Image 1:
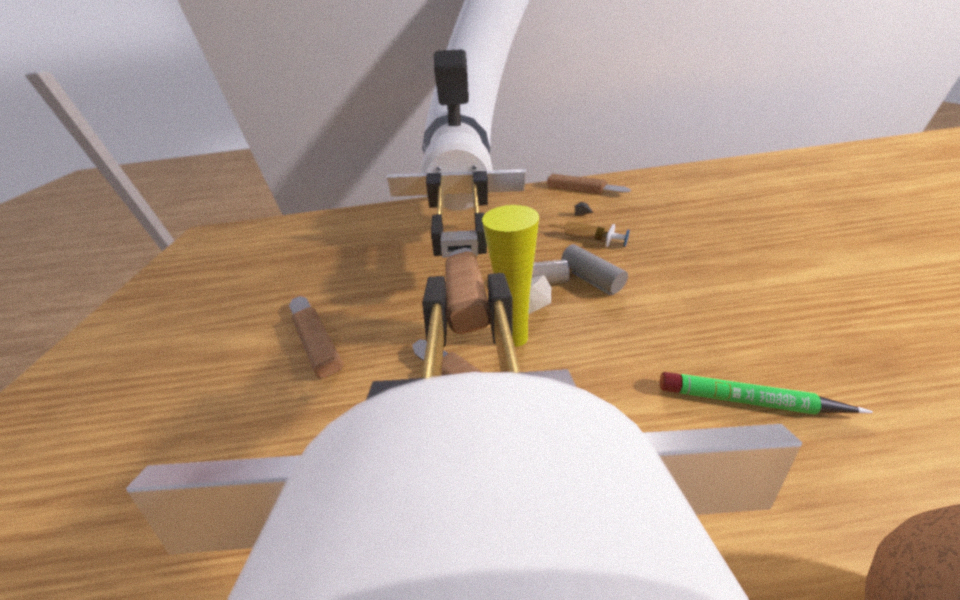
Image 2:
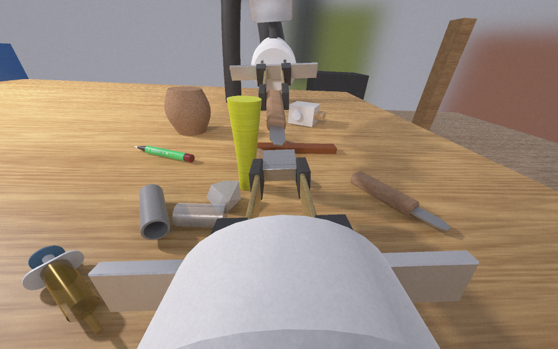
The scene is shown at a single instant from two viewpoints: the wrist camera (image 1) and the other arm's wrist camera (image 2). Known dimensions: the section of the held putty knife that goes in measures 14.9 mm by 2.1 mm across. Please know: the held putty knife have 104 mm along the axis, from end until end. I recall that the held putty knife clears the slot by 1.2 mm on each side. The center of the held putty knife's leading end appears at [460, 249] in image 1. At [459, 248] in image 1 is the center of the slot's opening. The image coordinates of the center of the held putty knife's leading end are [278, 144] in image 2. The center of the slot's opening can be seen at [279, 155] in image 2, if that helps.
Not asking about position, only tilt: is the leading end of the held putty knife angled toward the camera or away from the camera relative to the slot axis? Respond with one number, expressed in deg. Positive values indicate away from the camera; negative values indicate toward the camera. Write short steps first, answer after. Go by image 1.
If it were straight, the held putty knife would be seen about 17° from end-on
It's seen about 16° from end-on
Its tail end leans 17 - 16 = 1° toward the camera, so its leading end points away from the camera
So: +1
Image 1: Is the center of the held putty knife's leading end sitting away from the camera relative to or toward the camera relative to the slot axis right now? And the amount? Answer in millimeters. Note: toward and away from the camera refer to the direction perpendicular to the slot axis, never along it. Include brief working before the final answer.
Image 1: leading end at [460, 249], slot at [459, 248]
Image 2: leading end at [278, 144], slot at [279, 155]
Let g be the gap along the axis, d the offset away from image 1's camera, and s the offset to the right in image 1
s ≈ 0.4 mm
In image 1 it looks 1.0 mm out along the axis: 0.29 g + 0.96 d = 1.0
In image 2 it looks 9.6 mm out along the axis: 0.63 g - 0.77 d - 0.04 s = 9.6
Solving: g = 12.1 mm, d = -2.6 mm
So: toward, 2.6 mm
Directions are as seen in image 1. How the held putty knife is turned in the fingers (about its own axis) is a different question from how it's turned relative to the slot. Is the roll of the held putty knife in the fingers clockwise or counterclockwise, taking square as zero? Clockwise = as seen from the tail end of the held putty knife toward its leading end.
counterclockwise
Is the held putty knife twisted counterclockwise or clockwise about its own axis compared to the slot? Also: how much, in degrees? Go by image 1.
counterclockwise, 13°
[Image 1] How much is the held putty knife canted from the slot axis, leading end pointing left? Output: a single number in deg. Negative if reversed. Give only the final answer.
+2
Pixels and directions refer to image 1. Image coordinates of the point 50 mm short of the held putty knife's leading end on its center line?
[463, 274]
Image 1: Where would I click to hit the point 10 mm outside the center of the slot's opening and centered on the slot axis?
[459, 252]
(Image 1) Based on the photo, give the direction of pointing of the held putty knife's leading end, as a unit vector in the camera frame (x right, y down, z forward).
[-0.09, -0.41, 0.91]
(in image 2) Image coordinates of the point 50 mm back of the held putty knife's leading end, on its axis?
[275, 116]
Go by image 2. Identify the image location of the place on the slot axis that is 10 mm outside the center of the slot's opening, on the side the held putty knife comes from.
[278, 148]
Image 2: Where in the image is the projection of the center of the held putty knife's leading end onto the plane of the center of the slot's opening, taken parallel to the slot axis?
[278, 153]
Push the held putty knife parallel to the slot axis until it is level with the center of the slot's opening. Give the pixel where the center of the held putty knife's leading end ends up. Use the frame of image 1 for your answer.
[459, 244]
